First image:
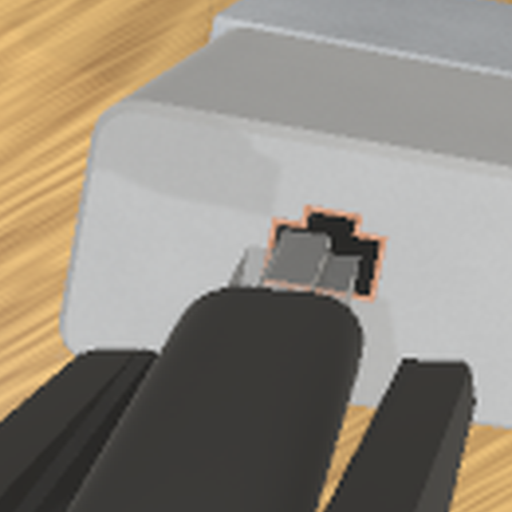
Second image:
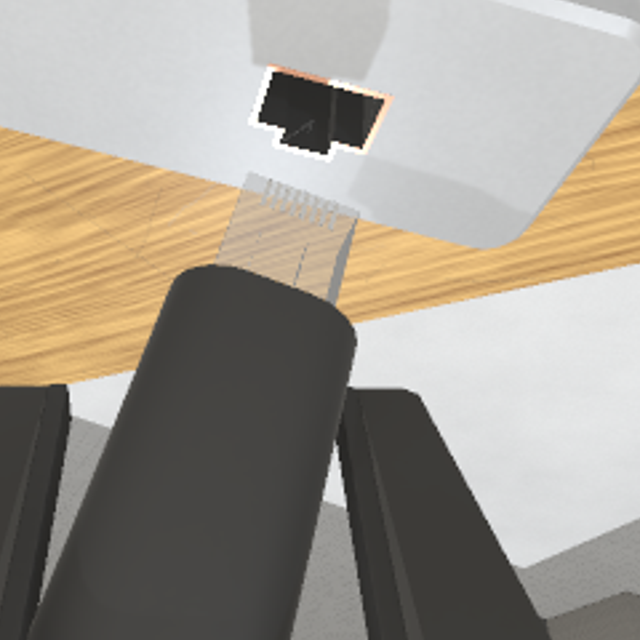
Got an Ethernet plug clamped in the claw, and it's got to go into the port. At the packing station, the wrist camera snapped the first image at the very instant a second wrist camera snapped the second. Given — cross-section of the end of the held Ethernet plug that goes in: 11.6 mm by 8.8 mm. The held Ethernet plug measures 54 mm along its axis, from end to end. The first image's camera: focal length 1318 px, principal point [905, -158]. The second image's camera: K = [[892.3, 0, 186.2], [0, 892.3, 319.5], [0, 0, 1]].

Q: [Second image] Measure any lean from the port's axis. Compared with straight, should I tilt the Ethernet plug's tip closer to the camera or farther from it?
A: Closer to the camera.
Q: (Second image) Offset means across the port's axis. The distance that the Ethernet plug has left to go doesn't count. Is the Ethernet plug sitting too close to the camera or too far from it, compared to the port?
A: Too far
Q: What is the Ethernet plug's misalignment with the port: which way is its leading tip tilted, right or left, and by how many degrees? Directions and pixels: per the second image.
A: Right, 8 degrees
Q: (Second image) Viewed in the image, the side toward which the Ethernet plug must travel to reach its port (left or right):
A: Right
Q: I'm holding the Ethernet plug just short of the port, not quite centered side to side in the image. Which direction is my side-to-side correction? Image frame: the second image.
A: Rightward.
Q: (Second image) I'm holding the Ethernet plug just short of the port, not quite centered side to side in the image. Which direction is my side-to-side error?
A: Leftward.
